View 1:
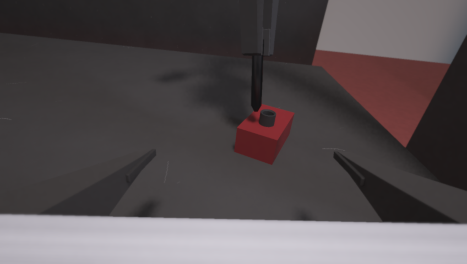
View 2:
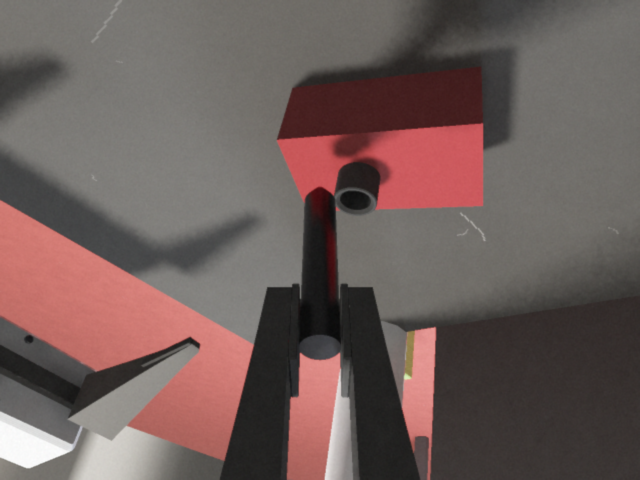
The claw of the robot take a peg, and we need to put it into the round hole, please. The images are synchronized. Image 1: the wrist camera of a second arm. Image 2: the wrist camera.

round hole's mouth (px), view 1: [268, 112]
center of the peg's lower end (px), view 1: [255, 111]
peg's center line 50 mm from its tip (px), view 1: [257, 60]
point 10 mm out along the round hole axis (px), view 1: [270, 103]
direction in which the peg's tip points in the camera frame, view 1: [-0.01, 0.97, 0.25]
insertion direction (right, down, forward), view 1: [-0.10, 0.86, 0.51]
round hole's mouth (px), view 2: [354, 202]
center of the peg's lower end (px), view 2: [319, 190]
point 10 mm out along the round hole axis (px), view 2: [351, 224]
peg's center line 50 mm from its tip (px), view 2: [319, 293]
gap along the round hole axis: 2.1 mm
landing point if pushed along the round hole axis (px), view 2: [320, 186]
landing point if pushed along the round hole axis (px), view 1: [255, 113]
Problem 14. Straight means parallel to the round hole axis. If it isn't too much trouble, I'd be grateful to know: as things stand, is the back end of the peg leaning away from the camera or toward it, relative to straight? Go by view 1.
Away
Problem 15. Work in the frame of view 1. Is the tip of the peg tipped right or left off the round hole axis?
right
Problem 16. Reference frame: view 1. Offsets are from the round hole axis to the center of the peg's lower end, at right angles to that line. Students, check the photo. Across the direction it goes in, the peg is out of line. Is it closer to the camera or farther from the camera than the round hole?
Closer
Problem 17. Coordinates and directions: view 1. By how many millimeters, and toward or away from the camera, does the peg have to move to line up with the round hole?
7.6 mm away from the camera.
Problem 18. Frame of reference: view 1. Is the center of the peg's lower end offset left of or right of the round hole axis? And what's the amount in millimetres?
left, 12.6 mm
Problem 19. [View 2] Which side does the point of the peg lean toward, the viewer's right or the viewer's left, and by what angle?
The viewer's left, 8°
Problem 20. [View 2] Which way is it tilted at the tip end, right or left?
left
